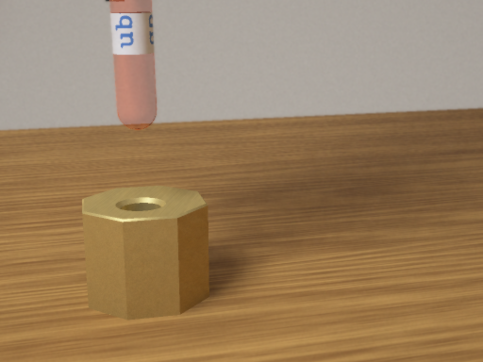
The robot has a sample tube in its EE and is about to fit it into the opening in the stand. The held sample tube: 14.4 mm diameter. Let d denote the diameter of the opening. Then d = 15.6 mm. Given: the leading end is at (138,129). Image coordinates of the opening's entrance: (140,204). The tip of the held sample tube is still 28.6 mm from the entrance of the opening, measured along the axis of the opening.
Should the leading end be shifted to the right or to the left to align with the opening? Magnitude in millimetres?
0.2 mm left
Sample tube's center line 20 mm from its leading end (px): (134,74)
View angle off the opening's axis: 74.5°
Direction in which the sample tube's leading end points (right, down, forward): [0.02, 0.95, 0.30]
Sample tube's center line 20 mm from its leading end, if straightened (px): (135,73)
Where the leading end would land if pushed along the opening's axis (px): (141,204)
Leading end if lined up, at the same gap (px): (137,129)
